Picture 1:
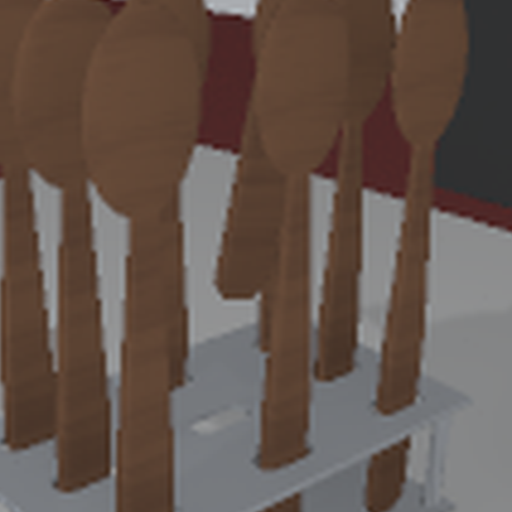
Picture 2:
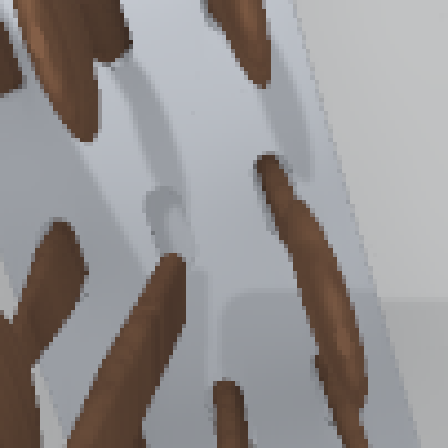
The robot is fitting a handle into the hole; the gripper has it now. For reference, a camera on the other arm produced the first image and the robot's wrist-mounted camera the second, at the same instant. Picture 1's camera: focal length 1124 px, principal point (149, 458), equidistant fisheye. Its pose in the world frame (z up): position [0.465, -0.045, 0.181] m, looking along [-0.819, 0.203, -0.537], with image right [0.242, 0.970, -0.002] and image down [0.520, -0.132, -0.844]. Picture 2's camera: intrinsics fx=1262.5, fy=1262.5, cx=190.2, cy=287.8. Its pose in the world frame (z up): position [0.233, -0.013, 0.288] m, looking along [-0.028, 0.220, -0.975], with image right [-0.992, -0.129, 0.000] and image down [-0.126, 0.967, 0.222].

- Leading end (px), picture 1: (238, 296)
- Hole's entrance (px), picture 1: (220, 418)
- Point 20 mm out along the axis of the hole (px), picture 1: (222, 347)
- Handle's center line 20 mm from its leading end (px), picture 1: (253, 223)
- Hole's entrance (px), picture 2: (170, 228)
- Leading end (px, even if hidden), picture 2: (176, 284)
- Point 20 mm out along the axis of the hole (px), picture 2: (169, 247)
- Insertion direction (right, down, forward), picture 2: [0.00, -0.22, 0.98]
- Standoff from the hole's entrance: 32.5 mm
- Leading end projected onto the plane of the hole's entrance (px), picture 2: (178, 249)
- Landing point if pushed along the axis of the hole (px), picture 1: (233, 412)
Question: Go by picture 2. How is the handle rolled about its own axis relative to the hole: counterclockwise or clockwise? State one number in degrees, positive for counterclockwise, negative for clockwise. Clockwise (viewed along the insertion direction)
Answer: -17
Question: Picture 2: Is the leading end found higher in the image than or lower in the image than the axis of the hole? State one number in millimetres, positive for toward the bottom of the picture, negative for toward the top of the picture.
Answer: 4.3
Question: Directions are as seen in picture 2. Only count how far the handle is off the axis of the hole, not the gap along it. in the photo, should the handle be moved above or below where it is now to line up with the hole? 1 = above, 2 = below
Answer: 1
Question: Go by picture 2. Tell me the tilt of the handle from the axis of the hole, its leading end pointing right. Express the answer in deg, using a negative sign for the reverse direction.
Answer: 8
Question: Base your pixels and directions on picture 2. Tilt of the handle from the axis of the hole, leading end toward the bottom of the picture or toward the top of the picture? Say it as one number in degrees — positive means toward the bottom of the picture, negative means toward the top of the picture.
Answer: -6
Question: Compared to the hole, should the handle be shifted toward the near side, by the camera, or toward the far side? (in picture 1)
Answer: Toward the near side, 3.2 mm.
